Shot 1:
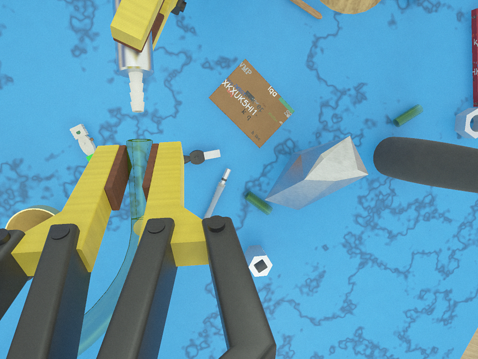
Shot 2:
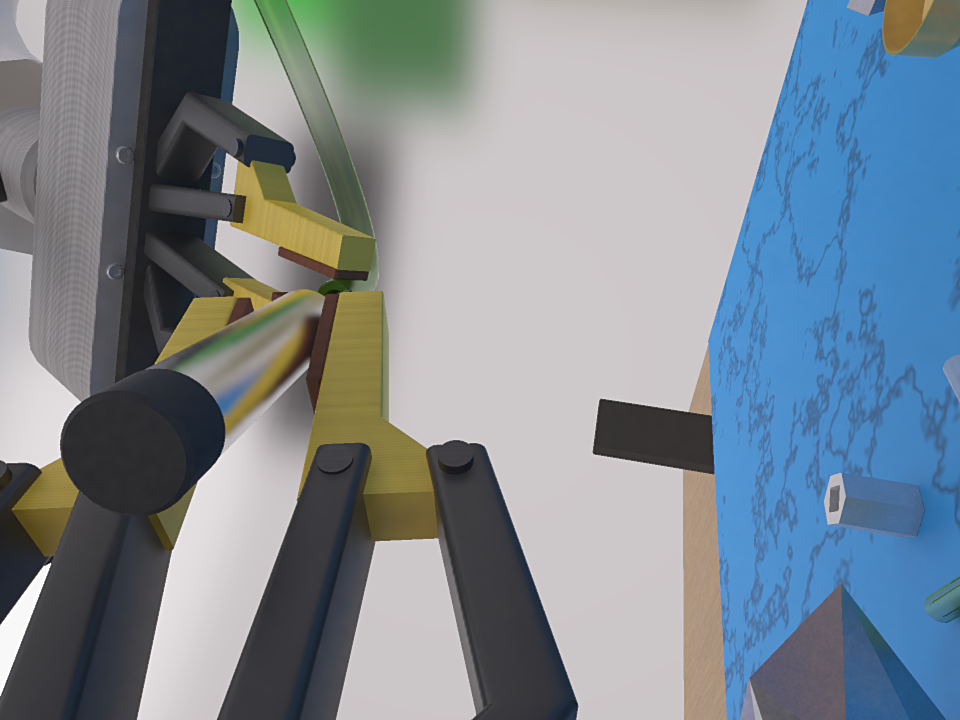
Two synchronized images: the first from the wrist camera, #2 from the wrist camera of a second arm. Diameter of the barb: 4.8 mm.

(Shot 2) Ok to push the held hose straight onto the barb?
Yes. It's lined up and straight, so push it straight on.
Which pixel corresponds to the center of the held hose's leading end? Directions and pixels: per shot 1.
[139, 140]
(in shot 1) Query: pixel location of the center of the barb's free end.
[138, 111]
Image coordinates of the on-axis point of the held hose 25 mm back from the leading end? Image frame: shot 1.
[143, 211]
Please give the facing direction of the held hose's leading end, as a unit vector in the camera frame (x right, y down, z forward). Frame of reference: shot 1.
[-0.06, -1.00, -0.01]
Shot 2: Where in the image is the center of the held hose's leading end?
[334, 301]
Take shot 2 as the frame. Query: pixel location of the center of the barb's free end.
[322, 309]
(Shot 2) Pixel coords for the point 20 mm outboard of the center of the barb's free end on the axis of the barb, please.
[343, 294]
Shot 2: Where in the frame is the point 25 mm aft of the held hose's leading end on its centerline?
[356, 285]
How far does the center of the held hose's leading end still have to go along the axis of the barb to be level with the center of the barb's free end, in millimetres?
10 mm
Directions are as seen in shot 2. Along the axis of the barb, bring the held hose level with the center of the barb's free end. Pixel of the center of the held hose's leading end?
[323, 309]
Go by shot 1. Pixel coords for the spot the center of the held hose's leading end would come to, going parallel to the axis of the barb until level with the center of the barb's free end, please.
[137, 111]
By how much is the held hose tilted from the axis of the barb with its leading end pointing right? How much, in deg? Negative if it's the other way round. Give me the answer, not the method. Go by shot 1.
0
